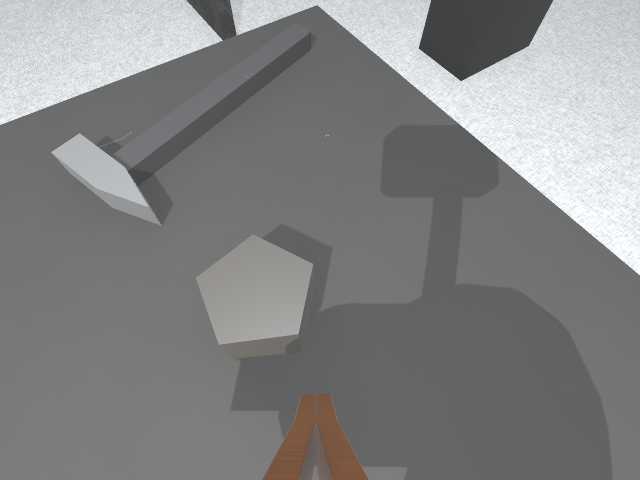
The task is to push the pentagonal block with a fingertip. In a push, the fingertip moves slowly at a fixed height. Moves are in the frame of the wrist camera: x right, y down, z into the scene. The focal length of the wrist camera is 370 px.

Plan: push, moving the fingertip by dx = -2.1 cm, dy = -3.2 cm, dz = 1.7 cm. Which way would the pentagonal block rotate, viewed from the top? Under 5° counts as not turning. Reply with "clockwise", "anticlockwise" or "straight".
straight
